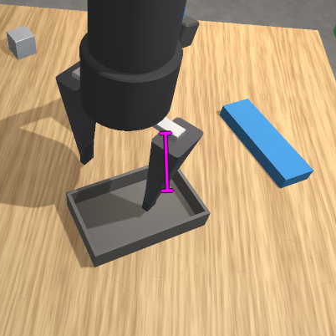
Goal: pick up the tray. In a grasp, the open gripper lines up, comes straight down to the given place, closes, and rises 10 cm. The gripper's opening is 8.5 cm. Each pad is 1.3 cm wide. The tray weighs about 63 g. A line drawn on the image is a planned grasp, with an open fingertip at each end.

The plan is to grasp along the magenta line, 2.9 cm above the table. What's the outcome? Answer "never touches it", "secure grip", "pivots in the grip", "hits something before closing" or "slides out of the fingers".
never touches it
